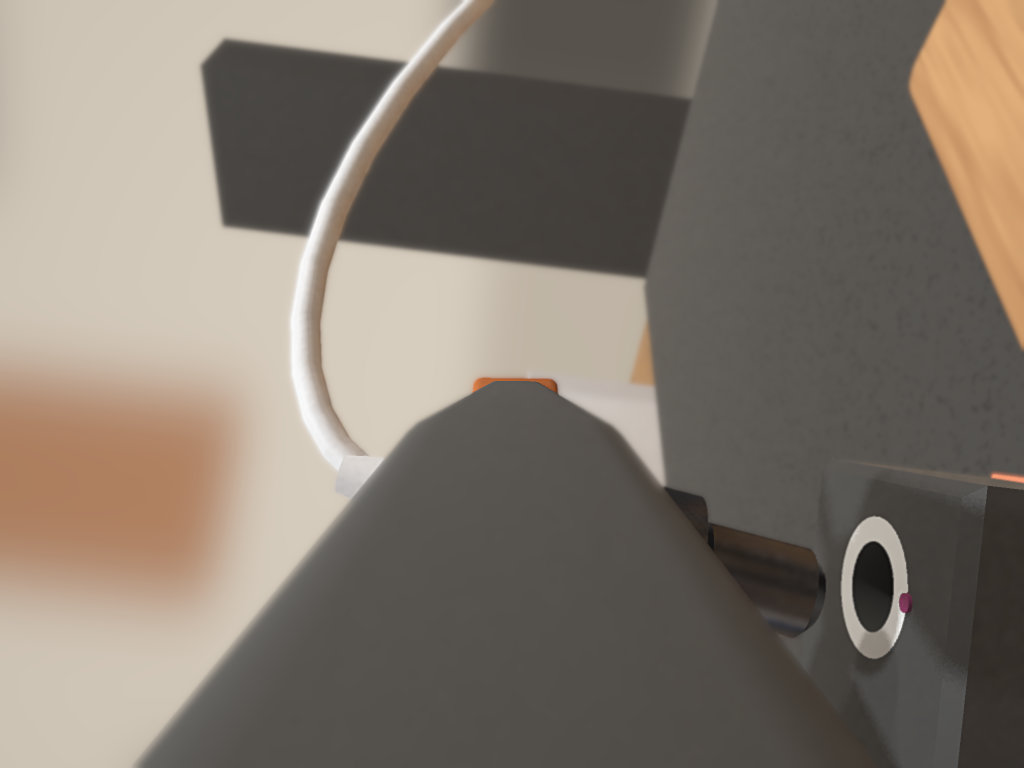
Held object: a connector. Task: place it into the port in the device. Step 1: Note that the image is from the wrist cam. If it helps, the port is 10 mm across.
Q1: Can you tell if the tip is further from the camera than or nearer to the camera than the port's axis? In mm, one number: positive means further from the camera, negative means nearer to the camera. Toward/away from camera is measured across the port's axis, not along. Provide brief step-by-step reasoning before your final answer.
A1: Tip at x=811, y=595, port at x=872, y=586
Gap along the axis ≈ 8.0 mm
Pushed straight in, it lands at x=884, y=604
Its miss has a component of 13.0 px nearer to the camera
Scale that way ≈ 4.44 px/mm
Offset = 13.0 / 4.44 = 2.9 mm
=> -2.9
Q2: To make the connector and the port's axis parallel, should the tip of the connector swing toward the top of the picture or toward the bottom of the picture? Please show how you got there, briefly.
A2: Tip at x=811, y=595
10 mm back along its center line: x=721, y=572
If it were straight, that would be at x=719, y=585
The difference has a component of 13.4 px toward the top of the picture
At about 9.6 px/mm, that's 13.4 / 9.6 = 1.4 mm
Its tail end leans asin(1.4 / 10) = 8° that way, so its tip points toward the bottom of the picture
=> up
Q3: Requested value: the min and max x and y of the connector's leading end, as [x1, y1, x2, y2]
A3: [798, 564, 826, 627]
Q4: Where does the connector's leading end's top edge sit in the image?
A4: x=817, y=564
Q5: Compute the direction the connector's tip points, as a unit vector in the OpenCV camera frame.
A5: [0.97, 0.25, 0.00]
